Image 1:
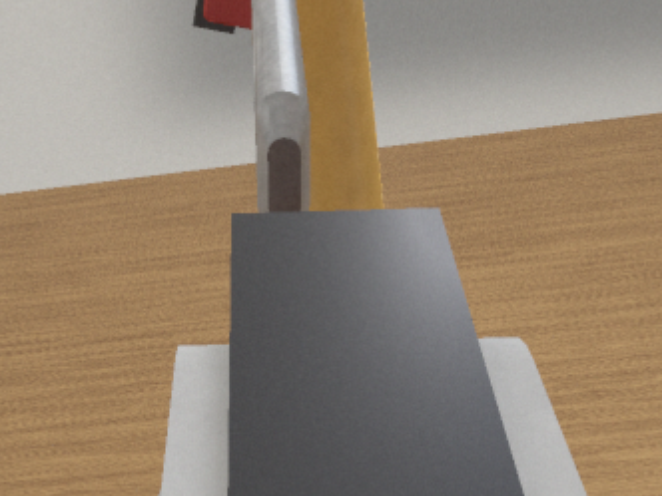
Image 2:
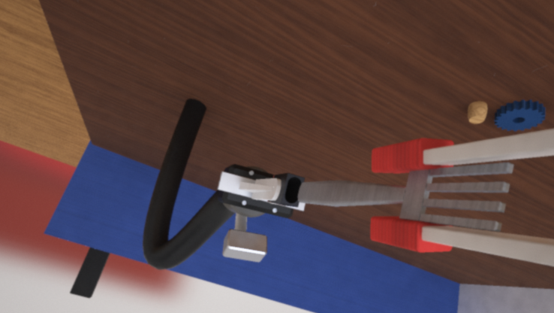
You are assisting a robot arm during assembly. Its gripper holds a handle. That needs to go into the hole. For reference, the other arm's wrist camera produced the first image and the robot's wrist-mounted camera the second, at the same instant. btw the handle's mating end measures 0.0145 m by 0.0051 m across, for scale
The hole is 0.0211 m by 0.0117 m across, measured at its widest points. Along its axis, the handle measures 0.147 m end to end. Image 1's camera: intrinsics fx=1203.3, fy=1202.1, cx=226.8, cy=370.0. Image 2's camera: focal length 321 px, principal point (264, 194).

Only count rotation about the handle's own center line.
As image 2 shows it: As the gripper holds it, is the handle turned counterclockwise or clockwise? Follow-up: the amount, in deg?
clockwise, 13 degrees
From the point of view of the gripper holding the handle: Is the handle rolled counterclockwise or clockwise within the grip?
clockwise
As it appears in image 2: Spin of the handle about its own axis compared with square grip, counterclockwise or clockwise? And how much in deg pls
clockwise, 13 degrees
